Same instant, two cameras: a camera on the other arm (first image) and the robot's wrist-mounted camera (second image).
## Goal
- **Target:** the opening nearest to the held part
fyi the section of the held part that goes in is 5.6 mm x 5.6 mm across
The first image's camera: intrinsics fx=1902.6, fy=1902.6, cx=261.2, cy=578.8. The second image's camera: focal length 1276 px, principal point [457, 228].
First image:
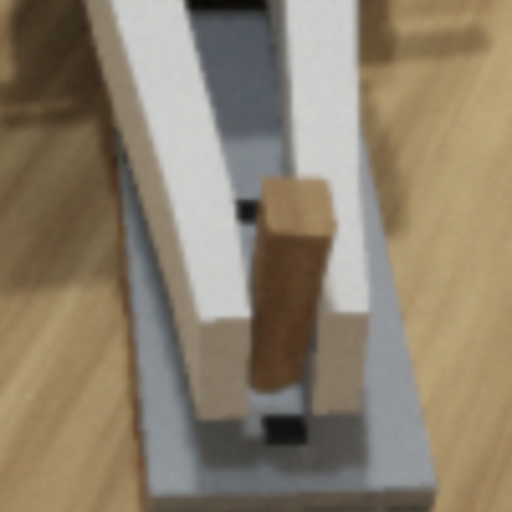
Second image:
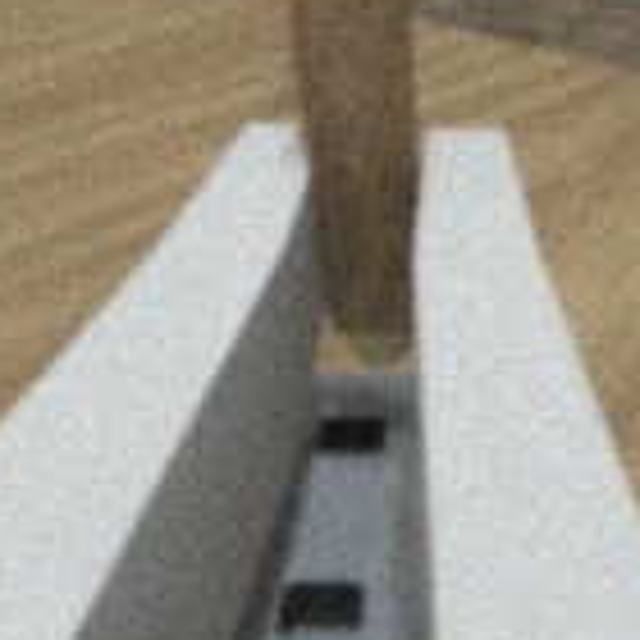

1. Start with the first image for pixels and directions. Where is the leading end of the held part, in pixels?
[265, 385]

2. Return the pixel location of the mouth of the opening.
[284, 429]

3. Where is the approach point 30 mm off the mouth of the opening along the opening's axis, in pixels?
[303, 272]

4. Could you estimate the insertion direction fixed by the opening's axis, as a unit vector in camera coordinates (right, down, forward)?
[-0.07, 0.63, 0.78]

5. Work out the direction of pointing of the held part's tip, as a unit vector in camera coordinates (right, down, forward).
[-0.13, 0.60, 0.79]

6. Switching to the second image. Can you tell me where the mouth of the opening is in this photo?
[352, 434]

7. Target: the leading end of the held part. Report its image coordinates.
[385, 358]

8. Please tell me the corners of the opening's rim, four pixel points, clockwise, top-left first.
[321, 416], [389, 416], [384, 454], [312, 454]

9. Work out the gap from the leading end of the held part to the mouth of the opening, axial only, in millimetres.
8.3

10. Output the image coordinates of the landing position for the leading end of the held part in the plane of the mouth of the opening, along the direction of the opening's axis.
[388, 439]

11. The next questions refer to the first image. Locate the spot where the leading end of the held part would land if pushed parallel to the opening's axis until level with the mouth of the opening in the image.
[261, 426]

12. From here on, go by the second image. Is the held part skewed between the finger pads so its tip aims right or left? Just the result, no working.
Right

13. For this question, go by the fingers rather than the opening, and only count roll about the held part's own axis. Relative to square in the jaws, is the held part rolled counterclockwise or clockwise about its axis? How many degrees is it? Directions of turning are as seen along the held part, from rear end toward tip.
Unclear from this view: somewhere between 10 deg clockwise and 22 deg counterclockwise. I'd look again from closer, or from another side.

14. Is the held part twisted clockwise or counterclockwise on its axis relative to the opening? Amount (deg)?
Can't tell exactly from this view: somewhere between 8 deg clockwise and 25 deg counterclockwise. I'd look again from closer, or from another side.

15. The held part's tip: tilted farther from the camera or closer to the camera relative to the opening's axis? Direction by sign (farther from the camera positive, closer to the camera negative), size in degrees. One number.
-2

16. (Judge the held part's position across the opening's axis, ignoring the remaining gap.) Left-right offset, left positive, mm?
-3.2 mm

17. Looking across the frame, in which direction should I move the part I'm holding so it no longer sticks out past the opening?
To the left.

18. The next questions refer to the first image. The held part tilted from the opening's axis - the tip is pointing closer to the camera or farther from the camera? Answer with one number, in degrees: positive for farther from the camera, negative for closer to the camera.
1
